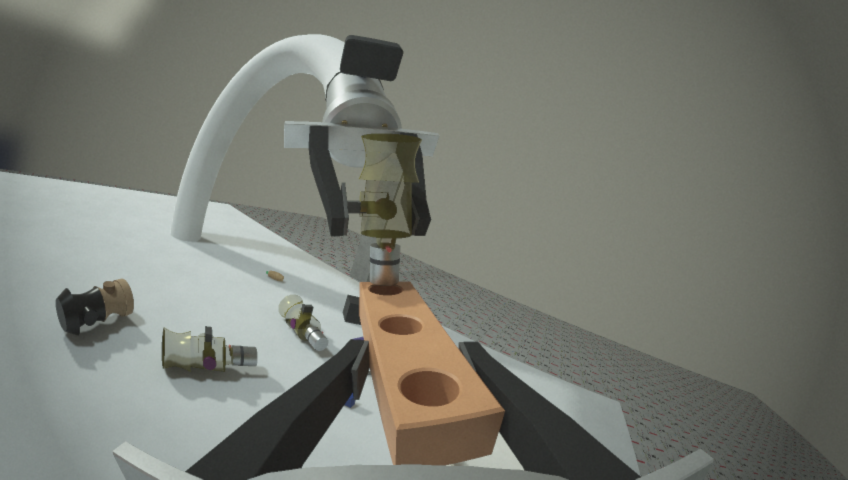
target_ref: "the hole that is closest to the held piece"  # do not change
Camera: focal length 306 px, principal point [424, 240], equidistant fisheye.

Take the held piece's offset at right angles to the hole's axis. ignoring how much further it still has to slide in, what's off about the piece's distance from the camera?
it's too far

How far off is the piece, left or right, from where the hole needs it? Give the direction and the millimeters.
1.1 mm left

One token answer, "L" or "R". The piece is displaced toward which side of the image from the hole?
L
